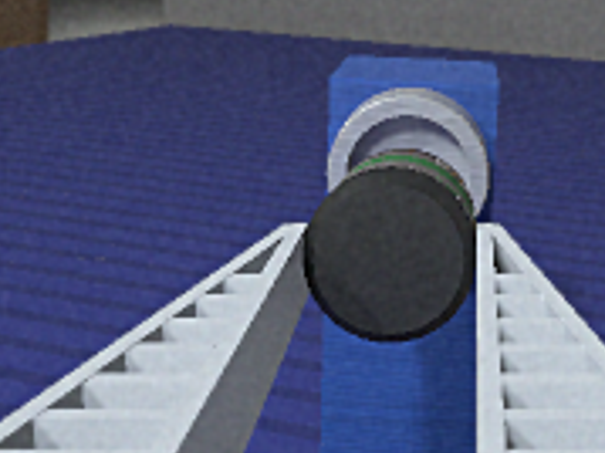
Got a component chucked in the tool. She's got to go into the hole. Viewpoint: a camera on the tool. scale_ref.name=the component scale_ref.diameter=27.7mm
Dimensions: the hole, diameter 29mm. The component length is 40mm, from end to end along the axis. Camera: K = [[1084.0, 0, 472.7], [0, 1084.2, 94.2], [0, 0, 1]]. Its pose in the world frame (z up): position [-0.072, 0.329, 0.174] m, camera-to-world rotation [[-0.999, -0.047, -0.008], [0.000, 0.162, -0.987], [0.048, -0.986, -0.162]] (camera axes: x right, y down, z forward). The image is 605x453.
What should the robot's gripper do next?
Swing the component's tail end 7° toward the bottom of the picture, pivoting on its leading end. Move the component 2 mm to the left and 2 mm toward the bottom of the picture. Then guide it straight in.
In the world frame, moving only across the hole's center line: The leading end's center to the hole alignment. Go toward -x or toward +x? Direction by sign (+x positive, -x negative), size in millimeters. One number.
2
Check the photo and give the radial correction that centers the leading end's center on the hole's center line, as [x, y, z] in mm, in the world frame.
[1.8, 0.0, -2.1]
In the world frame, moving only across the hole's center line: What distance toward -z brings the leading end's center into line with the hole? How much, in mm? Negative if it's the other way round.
2
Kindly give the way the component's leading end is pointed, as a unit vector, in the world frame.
[0.00, -0.99, -0.12]
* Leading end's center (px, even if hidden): (404, 218)
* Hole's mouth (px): (407, 176)
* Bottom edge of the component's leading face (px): (404, 278)
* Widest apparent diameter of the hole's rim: 124 px
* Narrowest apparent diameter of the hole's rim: 120 px
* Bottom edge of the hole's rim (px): (408, 236)
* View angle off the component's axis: 10°
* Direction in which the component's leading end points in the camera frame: [0.00, -0.05, 1.00]
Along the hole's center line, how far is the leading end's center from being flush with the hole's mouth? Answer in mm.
Hard to tell when looking along the axis: roughly 34 to 61 mm. A look from the side would help.
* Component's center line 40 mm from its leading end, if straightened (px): (388, 288)
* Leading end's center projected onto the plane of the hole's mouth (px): (415, 168)
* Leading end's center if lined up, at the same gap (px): (394, 228)
